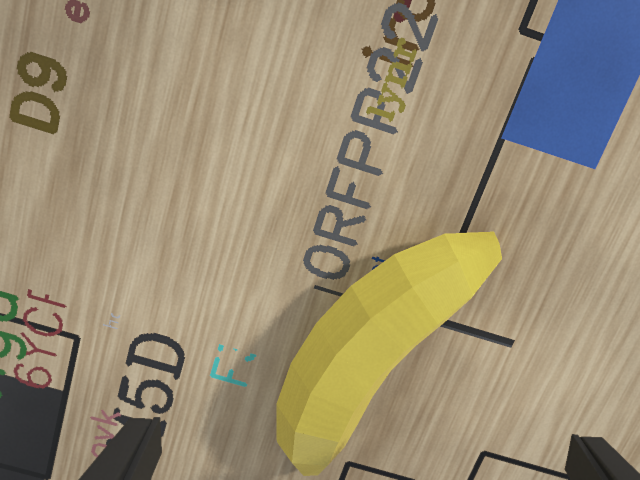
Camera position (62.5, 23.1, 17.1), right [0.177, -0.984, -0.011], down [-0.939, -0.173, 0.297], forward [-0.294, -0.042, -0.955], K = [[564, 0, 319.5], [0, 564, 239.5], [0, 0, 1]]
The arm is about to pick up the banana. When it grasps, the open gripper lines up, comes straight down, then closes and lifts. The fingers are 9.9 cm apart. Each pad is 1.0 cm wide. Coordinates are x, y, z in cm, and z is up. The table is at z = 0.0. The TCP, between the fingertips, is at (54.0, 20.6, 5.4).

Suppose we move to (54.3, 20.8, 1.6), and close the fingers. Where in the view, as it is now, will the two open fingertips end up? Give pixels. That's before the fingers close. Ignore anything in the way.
(193, 345) and (516, 359)

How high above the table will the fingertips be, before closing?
1.6 cm

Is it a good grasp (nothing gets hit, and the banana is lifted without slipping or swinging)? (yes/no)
no

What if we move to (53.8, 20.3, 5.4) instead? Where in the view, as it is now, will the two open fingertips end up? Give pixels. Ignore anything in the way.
(173, 442) and (577, 459)

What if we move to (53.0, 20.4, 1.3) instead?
(201, 380) and (511, 393)
